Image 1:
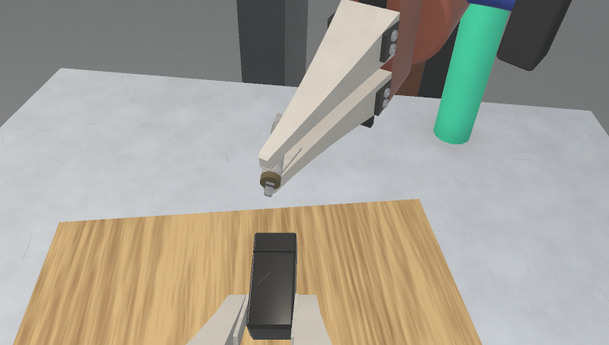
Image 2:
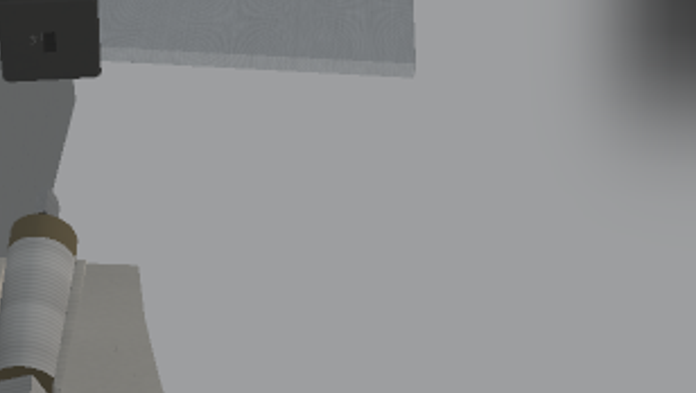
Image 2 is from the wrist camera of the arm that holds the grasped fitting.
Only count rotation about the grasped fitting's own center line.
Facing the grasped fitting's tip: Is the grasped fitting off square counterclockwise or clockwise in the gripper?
clockwise

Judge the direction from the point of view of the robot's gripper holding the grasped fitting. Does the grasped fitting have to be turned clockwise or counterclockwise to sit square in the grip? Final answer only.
clockwise

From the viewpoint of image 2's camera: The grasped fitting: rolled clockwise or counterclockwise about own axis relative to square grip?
counterclockwise

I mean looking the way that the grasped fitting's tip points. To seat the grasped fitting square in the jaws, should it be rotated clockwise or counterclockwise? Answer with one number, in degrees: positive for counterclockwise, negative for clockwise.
-22
